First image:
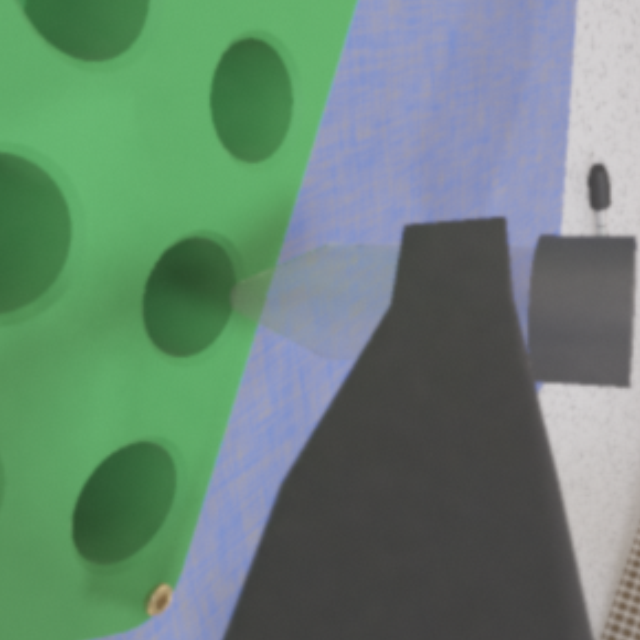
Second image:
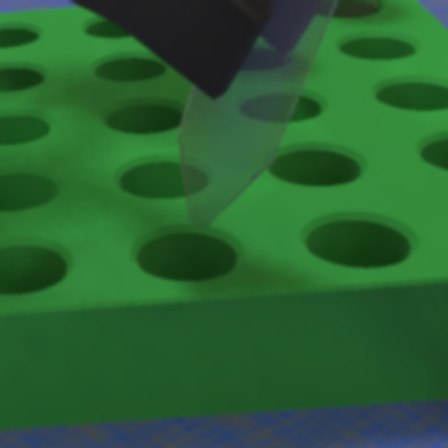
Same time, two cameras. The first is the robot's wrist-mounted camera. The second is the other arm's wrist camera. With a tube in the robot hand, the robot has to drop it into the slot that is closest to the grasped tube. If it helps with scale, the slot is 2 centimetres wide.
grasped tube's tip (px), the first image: [237, 297]
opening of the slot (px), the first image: [198, 299]
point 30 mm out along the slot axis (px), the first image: [352, 340]
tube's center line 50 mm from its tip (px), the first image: [552, 309]
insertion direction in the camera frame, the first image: [-0.89, -0.22, 0.41]
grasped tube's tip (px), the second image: [199, 219]
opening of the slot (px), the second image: [186, 251]
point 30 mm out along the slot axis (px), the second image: [197, 98]
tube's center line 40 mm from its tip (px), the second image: [274, 8]
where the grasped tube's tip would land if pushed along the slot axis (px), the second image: [196, 252]
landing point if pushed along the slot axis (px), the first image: [204, 289]
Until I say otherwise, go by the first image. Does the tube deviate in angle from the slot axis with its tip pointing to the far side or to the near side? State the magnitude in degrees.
near side, 9°
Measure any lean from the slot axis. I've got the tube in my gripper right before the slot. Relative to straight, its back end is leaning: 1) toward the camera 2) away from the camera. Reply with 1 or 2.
2
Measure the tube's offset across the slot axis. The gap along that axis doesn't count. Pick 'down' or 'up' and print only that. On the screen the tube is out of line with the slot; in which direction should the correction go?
down
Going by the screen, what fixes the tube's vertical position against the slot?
Bring it lower
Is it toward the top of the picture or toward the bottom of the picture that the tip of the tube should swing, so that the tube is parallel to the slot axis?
up
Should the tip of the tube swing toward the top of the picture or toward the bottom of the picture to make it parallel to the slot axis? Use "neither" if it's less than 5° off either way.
up
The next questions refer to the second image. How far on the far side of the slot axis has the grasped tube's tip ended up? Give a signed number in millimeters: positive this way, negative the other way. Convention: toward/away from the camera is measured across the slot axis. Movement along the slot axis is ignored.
0
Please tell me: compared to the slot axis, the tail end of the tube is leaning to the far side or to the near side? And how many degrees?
near side, 6°
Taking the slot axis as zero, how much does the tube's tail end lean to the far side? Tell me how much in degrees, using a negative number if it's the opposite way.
-6
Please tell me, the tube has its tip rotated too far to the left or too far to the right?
Too far to the left.
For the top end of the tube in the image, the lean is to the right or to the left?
right
